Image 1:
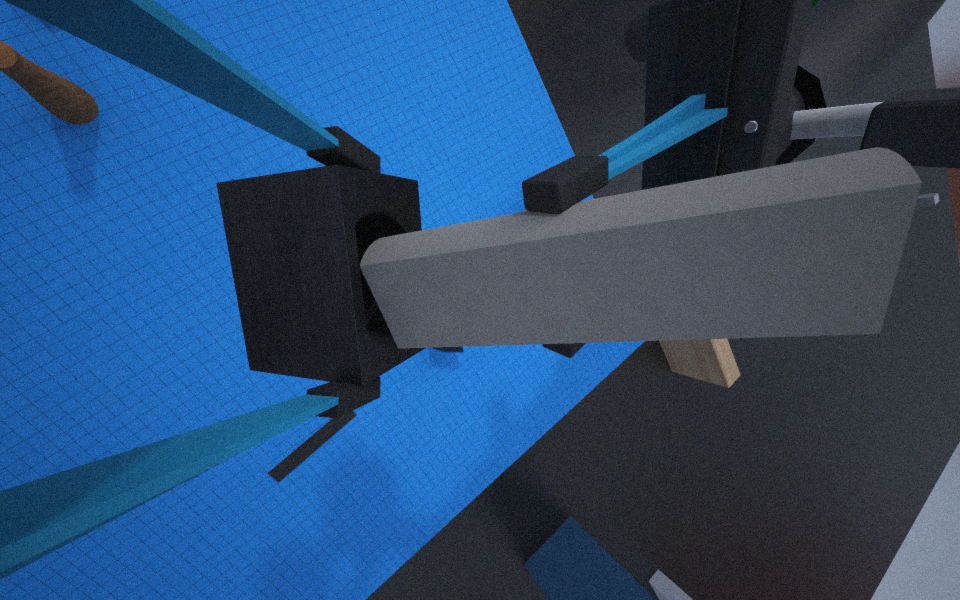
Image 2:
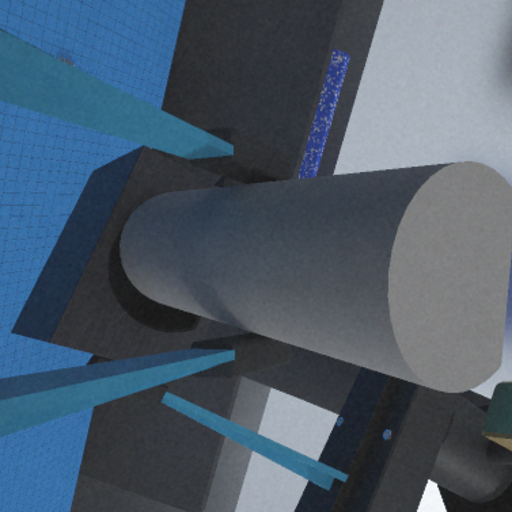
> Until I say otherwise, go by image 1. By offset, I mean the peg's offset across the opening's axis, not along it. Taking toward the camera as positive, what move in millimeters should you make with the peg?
3.0 mm

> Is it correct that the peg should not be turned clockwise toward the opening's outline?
No

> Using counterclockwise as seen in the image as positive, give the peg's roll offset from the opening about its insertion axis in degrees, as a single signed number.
20

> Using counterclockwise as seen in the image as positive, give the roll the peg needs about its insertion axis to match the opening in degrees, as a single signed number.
-20

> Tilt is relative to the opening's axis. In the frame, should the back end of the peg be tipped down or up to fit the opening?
down

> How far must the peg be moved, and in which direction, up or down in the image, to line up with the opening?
6.7 mm up
